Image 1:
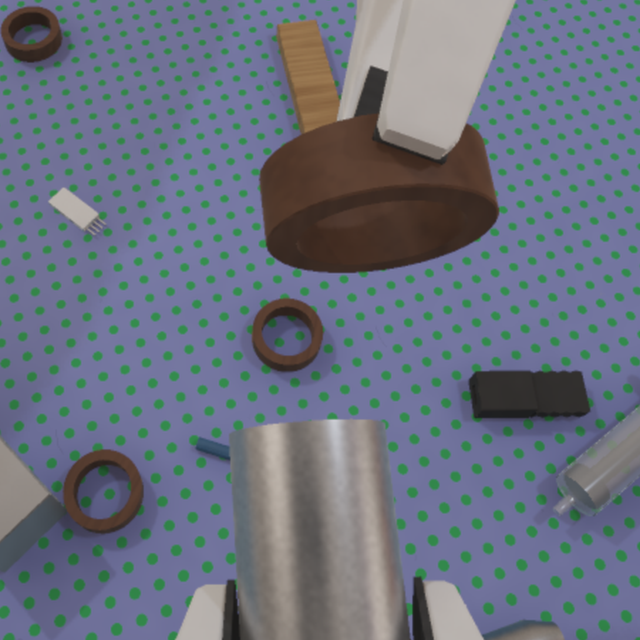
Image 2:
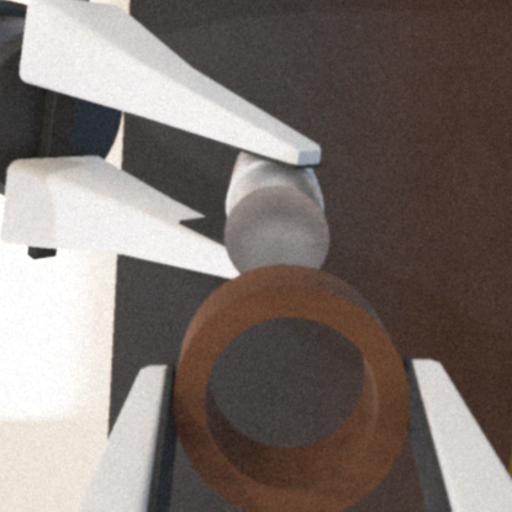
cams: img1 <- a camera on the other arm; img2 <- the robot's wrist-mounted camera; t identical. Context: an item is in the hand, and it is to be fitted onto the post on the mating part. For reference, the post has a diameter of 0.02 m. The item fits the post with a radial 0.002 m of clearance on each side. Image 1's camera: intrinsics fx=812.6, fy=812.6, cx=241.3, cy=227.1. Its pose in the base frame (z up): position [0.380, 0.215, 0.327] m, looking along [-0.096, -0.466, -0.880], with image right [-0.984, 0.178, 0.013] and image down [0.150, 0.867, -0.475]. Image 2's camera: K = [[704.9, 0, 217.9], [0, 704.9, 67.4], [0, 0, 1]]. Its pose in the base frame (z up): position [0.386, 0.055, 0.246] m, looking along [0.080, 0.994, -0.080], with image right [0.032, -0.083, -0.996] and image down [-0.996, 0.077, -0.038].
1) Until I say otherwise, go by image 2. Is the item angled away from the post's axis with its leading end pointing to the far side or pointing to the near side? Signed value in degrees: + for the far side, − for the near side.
1
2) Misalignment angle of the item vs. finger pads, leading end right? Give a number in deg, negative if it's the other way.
-2
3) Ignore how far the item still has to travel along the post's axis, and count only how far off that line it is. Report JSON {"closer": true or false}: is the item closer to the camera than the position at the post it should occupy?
{"closer": false}
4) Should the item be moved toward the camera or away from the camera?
toward the camera
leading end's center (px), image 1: (381, 235)
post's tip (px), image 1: (306, 429)
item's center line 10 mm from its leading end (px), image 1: (370, 172)
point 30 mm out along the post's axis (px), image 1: (287, 211)
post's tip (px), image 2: (276, 237)
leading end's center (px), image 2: (286, 369)
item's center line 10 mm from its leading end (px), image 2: (290, 401)
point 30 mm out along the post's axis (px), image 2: (279, 292)
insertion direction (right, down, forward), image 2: [0.07, -0.03, 1.00]
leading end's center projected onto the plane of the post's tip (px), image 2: (282, 306)
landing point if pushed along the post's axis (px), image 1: (405, 424)
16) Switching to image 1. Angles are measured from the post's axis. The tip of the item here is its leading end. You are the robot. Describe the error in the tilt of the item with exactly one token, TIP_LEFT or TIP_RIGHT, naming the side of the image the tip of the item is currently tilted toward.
TIP_RIGHT
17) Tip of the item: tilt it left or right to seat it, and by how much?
Left by 2°
